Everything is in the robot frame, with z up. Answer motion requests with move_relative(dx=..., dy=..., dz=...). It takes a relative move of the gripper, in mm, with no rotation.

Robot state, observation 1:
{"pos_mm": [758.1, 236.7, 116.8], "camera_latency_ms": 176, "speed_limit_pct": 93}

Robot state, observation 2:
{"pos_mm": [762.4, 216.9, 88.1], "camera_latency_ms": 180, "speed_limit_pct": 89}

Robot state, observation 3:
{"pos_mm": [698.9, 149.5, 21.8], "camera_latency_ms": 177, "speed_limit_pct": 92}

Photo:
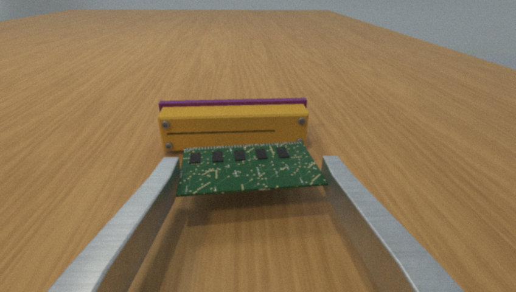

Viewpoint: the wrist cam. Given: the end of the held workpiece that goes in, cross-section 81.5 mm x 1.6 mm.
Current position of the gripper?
[698.9, 149.5, 21.8]

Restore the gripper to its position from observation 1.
move_relative(dx=59.2, dy=87.2, dz=95.0)
